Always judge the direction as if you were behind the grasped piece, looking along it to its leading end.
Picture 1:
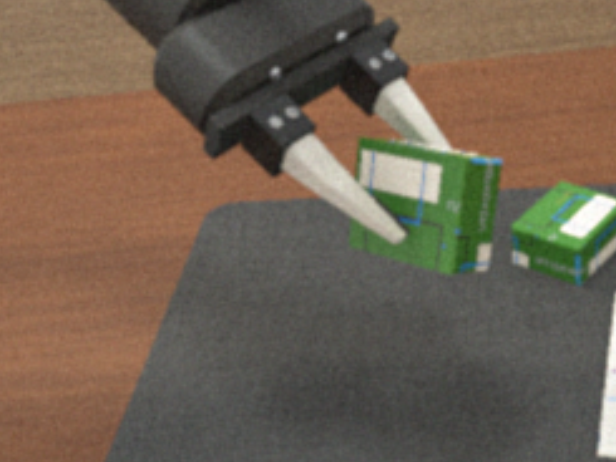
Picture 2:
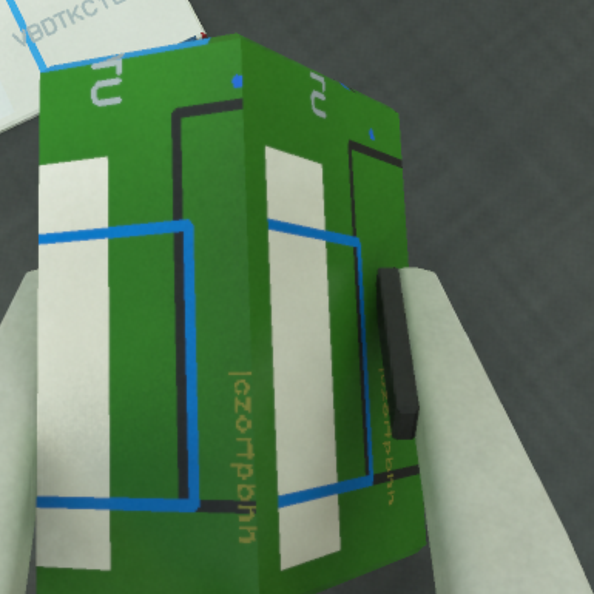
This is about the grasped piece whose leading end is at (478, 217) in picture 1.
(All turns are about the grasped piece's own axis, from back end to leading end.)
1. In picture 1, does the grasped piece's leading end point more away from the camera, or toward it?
Toward
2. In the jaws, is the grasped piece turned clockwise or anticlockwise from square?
Anticlockwise
